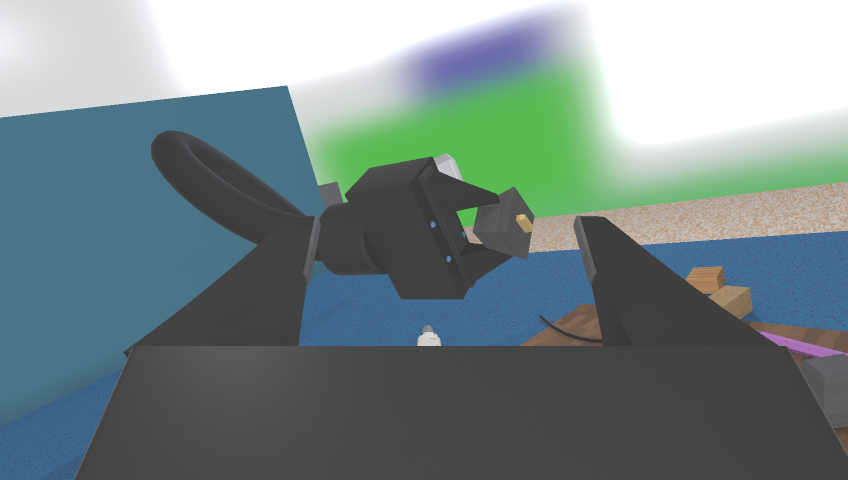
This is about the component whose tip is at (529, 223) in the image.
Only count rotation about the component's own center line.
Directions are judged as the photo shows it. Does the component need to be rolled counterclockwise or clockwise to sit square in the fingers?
clockwise

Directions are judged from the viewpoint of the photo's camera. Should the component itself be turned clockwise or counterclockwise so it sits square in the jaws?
clockwise

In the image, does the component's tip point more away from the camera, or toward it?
toward

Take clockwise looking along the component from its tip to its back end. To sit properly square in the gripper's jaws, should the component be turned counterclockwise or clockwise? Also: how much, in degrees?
clockwise, 23.3°
